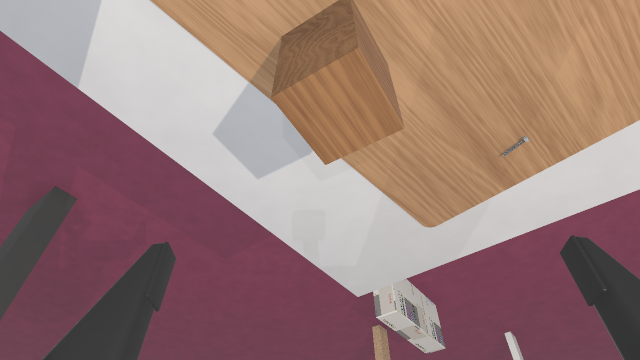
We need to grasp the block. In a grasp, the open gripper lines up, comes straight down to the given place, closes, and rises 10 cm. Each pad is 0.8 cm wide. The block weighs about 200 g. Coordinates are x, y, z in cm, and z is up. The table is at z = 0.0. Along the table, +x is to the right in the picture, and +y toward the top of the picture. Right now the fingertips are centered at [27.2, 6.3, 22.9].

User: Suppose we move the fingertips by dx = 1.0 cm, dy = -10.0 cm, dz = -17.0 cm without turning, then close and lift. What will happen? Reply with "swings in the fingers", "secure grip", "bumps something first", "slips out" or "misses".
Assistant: misses

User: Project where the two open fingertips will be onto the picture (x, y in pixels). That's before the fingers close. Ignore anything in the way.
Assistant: [281, 148] and [419, 145]

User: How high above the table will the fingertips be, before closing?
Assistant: 5.9 cm

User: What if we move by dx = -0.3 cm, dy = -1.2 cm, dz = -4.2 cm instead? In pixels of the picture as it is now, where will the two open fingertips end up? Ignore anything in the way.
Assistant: [203, 177] and [488, 172]
